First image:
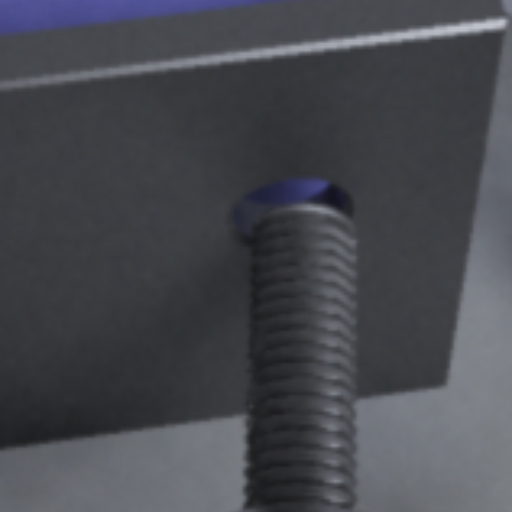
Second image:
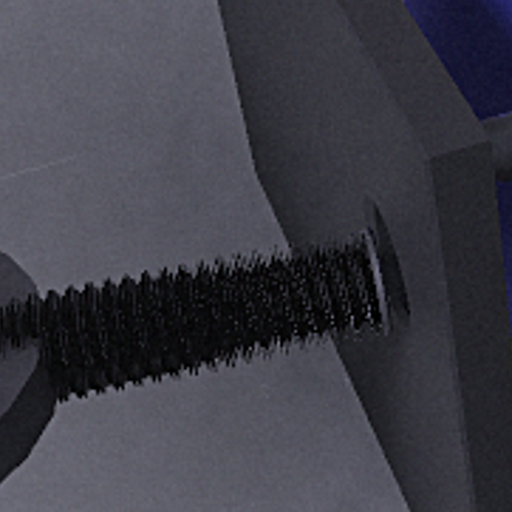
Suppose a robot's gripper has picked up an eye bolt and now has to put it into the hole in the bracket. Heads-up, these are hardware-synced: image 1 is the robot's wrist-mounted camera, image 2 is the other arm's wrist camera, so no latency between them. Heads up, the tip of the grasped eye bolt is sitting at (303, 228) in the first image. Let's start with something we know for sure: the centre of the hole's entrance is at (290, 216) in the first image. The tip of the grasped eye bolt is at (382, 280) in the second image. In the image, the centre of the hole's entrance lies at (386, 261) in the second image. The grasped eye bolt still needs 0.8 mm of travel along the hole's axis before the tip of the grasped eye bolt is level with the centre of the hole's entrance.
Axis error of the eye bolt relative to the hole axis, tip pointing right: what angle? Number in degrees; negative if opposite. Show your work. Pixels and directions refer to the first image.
Tip at (303, 228)
20 mm back along its center line: (301, 423)
If it were straight, that would be at (336, 420)
The difference has a component of 35.1 px left
At about 11.39 px/mm, that's 35.1 / 11.39 = 3.1 mm
Its rear end leans asin(3.1 / 20) = 9° that way, so its tip points right
=> 9
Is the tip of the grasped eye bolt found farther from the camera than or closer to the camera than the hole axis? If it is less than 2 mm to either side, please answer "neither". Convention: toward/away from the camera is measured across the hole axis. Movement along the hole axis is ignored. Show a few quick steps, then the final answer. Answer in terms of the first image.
The first image: tip at (303, 228), hole at (290, 216)
The second image: tip at (382, 280), hole at (386, 261)
Let g be the gap along the axis, d the offset away from the first image's camera, and s the offset to the right in the first image
s ≈ 1.0 mm
In the first image it looks 1.3 mm out along the axis: 0.84 g + 0.54 d = 1.3
In the second image it looks 1.5 mm across the axis (down is positive): 0.79 d + 0.61 s = 1.5
Solving: g = 0.8 mm, d = 1.1 mm
=> neither
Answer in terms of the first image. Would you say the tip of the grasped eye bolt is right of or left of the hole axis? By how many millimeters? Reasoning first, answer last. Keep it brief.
Tip at (303, 228), hole at (290, 216)
Gap along the axis ≈ 0.8 mm
Pushed straight in, it lands at (302, 221)
Its miss has a component of 10.9 px right
Scale that way ≈ 10.63 px/mm
Offset = 10.9 / 10.63 = 1.0 mm
=> right, 1.0 mm
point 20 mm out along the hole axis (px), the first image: (322, 408)
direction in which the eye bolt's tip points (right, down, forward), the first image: [0.00, -0.90, 0.44]
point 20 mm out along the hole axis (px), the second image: (163, 329)
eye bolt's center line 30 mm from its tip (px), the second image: (36, 350)
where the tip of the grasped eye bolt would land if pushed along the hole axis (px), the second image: (391, 277)
